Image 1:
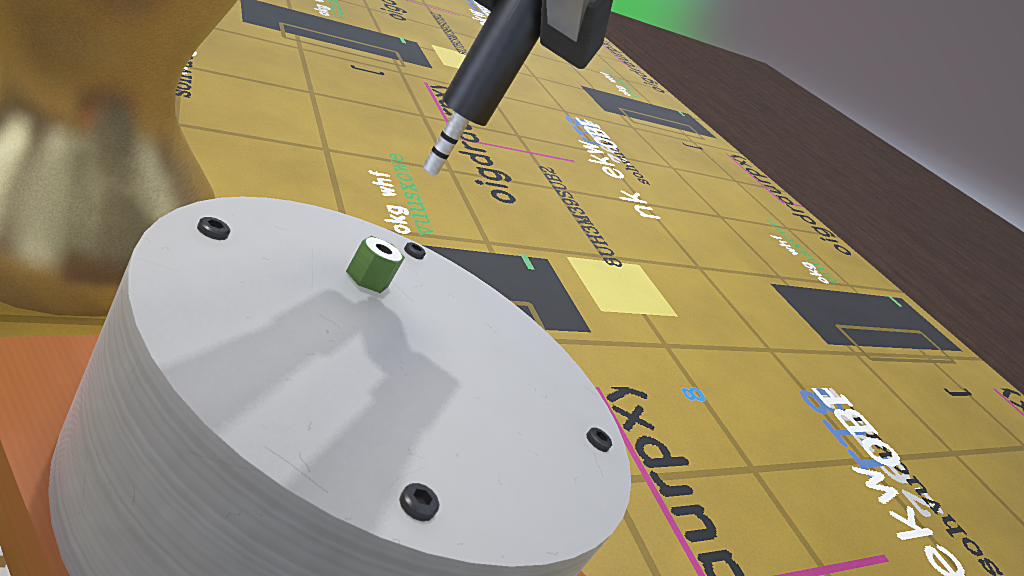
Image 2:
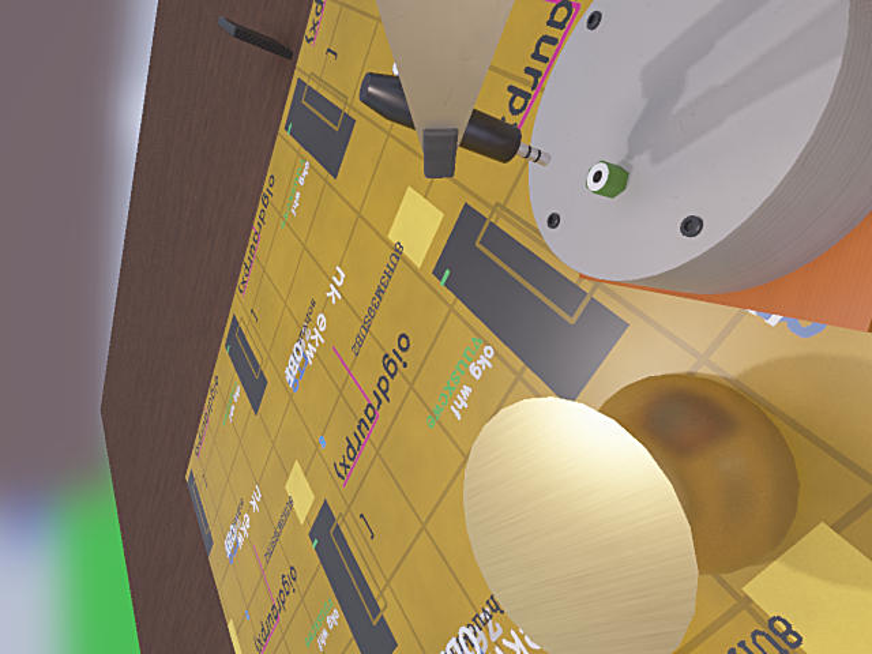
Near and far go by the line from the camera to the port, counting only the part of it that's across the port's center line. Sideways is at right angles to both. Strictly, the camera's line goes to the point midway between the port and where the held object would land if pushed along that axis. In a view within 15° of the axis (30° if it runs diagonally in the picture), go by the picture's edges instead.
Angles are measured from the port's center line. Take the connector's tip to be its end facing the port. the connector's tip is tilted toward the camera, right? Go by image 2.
no
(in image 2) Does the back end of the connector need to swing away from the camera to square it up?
Yes
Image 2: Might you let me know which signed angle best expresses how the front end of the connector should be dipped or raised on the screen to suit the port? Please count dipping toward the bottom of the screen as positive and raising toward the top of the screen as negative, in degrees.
-4°
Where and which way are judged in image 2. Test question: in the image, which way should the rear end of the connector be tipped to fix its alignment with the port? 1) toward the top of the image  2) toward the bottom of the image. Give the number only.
2
